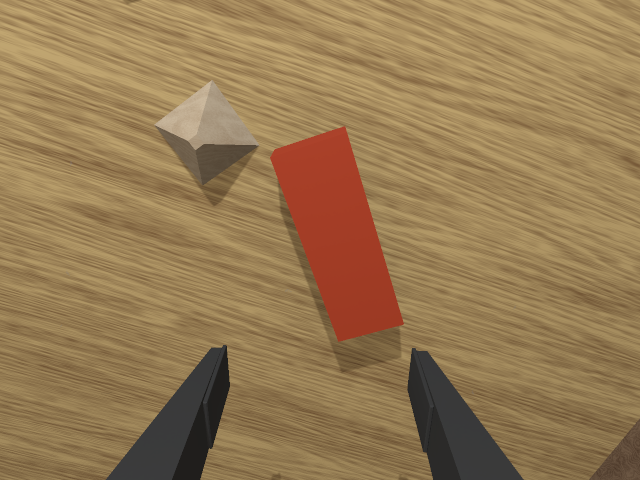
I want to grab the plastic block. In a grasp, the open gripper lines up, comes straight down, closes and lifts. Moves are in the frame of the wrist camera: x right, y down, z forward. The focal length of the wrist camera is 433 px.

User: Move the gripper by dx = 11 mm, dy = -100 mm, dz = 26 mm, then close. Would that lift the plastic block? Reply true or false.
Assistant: false

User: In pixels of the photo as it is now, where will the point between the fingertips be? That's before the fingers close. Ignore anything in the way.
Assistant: (347, 88)

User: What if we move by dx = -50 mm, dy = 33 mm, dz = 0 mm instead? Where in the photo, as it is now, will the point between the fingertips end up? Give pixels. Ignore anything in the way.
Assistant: (165, 467)

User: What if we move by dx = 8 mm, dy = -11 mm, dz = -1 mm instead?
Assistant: (344, 334)
